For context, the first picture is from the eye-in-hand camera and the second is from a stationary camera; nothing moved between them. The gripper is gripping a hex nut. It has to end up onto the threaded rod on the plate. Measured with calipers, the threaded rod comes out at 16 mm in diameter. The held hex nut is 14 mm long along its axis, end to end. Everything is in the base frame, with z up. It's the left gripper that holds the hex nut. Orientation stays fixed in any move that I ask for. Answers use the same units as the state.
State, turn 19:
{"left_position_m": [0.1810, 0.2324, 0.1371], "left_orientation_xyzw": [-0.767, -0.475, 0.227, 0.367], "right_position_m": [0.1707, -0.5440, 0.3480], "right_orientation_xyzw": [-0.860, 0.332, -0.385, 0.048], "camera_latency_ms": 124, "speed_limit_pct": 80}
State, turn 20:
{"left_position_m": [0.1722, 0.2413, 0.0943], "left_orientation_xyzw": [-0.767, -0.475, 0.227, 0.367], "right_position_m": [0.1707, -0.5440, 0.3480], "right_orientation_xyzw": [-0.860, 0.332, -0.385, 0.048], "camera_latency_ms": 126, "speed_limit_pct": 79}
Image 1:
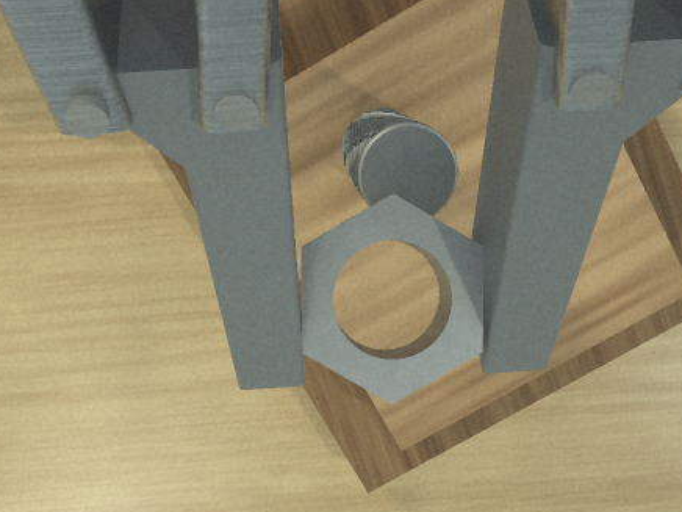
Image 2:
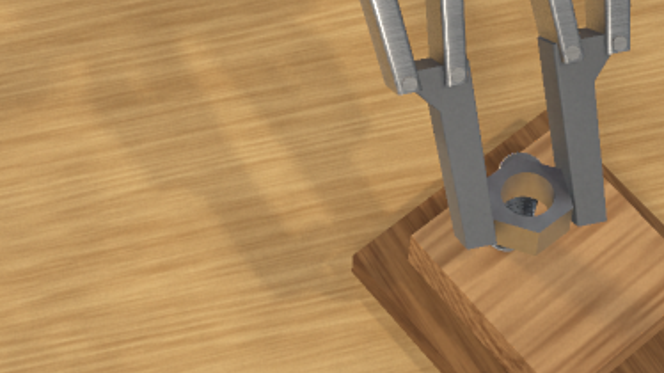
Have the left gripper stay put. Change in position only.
[0.0000, 0.0000, 0.0000]
